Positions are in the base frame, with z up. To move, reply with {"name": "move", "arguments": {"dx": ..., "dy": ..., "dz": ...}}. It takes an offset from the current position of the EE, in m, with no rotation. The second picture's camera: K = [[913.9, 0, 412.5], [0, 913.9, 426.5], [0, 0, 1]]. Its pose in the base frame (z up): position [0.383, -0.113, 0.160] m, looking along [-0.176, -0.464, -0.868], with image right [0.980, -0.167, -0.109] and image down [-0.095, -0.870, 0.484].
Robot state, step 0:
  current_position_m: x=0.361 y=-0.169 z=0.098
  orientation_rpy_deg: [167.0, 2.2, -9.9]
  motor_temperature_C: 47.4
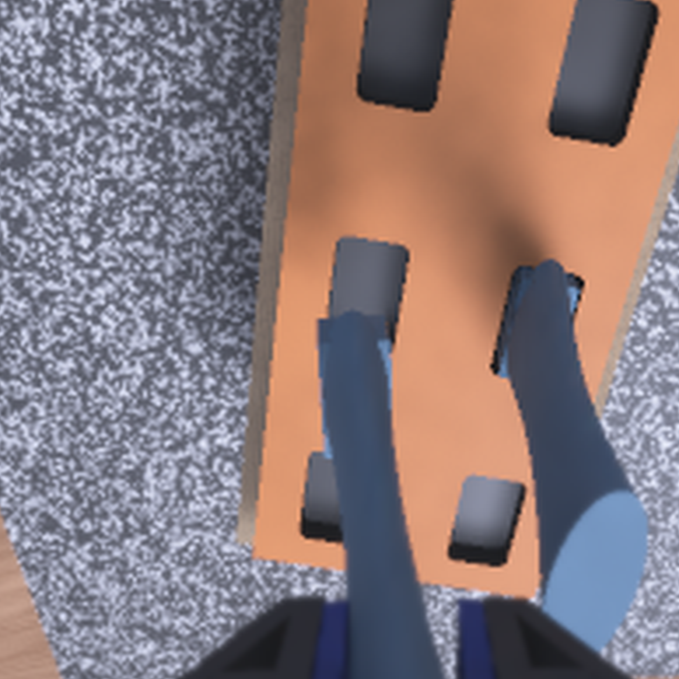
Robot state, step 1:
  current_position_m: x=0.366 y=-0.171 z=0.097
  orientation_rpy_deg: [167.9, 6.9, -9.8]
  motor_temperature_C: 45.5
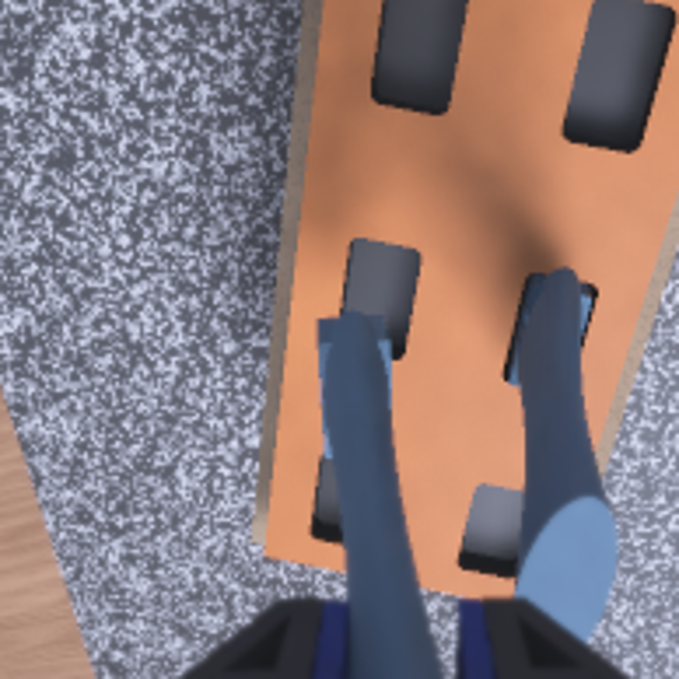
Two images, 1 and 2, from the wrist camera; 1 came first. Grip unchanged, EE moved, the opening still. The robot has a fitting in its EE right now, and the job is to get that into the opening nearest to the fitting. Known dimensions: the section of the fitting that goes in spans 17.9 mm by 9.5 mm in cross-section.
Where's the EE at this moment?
x=0.366 y=-0.171 z=0.097
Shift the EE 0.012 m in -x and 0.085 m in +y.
{"name": "move", "arguments": {"dx": -0.012, "dy": 0.085, "dz": 0.000}}
